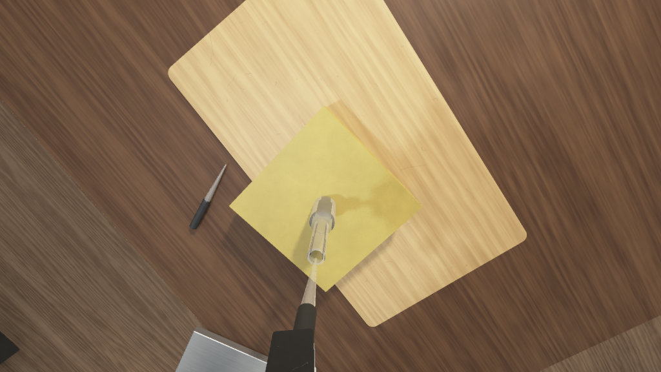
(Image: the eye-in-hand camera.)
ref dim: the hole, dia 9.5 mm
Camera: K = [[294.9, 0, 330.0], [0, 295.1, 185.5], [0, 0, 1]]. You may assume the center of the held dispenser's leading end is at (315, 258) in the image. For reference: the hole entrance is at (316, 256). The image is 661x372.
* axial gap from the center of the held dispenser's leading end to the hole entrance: 1.4 mm
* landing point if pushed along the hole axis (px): (315, 257)
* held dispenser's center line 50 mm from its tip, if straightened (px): (307, 306)
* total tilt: 0 degrees
